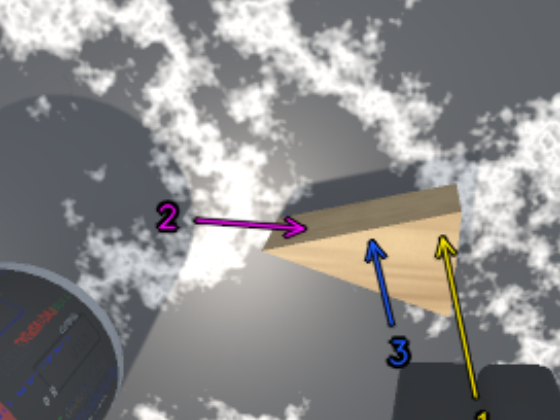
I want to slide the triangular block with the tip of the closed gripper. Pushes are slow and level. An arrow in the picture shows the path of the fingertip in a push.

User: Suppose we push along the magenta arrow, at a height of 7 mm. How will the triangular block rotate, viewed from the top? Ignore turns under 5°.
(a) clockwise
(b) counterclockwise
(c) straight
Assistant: c
